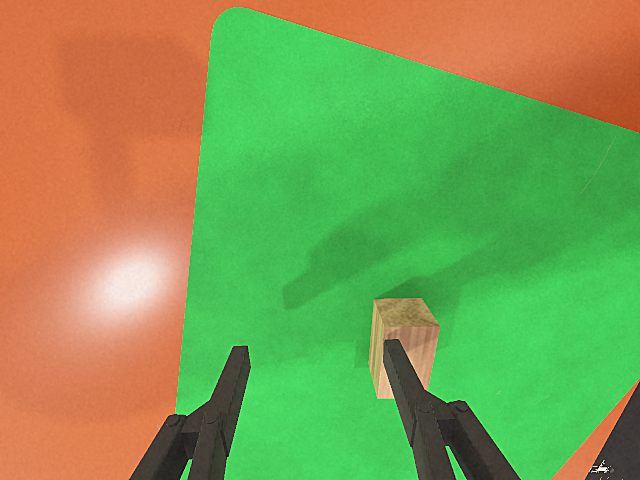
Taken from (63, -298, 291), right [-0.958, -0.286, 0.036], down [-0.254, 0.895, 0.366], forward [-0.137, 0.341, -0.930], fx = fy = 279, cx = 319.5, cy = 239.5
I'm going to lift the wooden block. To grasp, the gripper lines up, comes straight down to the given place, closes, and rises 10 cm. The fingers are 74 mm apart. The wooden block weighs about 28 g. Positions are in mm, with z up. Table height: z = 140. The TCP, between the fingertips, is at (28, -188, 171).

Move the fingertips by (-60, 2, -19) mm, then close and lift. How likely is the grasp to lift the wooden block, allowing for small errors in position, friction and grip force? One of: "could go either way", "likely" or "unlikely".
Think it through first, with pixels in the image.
Open fingertips: (347, 356) and (460, 351)
Their height above the table: 12 mm
Way in: clear.
The fingers overlap it by 16 mm from their tips.
Width at the pads: 30 mm
Once gripped, the pads press on it head-on.
Weight: about 28 g
Center of mass: (399, 347), 7 mm horizontally from the middle of where it's gripped
The pads can hold that.
Answer: likely
